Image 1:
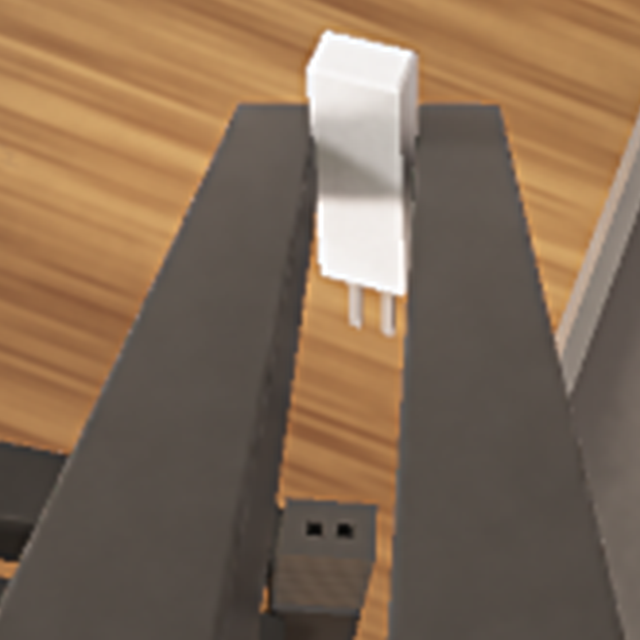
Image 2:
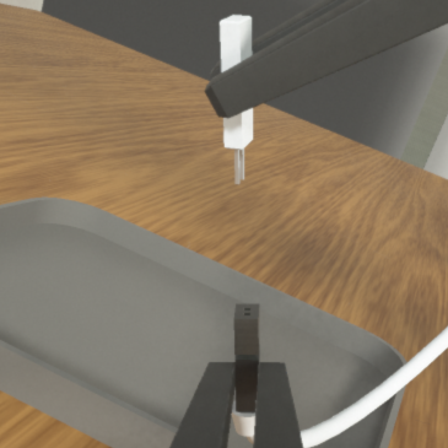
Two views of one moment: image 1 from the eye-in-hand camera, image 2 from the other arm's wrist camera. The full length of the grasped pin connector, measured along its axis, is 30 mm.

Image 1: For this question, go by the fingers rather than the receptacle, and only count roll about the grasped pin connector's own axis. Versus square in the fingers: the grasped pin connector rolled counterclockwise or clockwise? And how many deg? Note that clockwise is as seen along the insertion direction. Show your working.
Across its leading end, its midline runs from x=352, y=320 to x=394, y=332
Square in the fingers, that would run from x=350, y=326 to x=395, y=326
So it's rolled about 17° clockwise
So: Clockwise, 17°

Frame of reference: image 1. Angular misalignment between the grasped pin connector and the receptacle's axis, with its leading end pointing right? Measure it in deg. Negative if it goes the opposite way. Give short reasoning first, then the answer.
Leading end at x=373, y=326
20 mm back along its center line: x=366, y=155
If it were straight, that would be at x=410, y=157
The difference has a component of 44.0 px left
At about 15.02 px/mm, that's 44.0 / 15.02 = 2.9 mm
Its back end leans asin(2.9 / 20) = 8° that way, so its leading end points right
So: 8

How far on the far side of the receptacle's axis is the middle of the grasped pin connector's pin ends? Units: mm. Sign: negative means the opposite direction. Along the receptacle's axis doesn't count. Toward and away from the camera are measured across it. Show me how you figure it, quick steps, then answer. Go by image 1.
Image 1: leading end at x=373, y=326, receptacle at x=330, y=528
Image 2: leading end at x=239, y=181, receptacle at x=246, y=311
Let g be the gap along the axis, d the offset away from image 1's camera, and s the offset to the right in image 1
s ≈ -0.2 mm
In image 1 it looks 14.6 mm out along the axis: 0.49 g + 0.87 d = 14.6
In image 2 it looks 25.5 mm out along the axis: 0.91 g + 0.08 d + 0.41 s = 25.5
Solving: g = 28.0 mm, d = 1.0 mm
So: 1.0

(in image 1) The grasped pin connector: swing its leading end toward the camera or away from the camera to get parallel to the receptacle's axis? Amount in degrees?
Toward, 1°

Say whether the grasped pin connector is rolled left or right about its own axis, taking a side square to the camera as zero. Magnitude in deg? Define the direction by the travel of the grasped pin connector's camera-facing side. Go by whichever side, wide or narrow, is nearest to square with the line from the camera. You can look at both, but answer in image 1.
Left, 21°

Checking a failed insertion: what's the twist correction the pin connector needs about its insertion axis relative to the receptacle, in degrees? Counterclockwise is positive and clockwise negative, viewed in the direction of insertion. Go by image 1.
17°

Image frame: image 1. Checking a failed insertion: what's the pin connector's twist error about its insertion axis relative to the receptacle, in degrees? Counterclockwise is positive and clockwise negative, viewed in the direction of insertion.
-17°
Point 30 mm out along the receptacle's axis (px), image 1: x=376, y=323
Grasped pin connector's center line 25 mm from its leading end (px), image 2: x=236, y=46
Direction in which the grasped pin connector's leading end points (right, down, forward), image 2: [-0.02, 0.84, 0.54]
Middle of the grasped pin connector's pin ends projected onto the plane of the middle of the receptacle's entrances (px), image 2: x=241, y=311
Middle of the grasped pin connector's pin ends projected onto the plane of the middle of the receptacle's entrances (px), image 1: x=331, y=517

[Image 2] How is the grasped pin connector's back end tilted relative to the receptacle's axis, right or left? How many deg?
0°
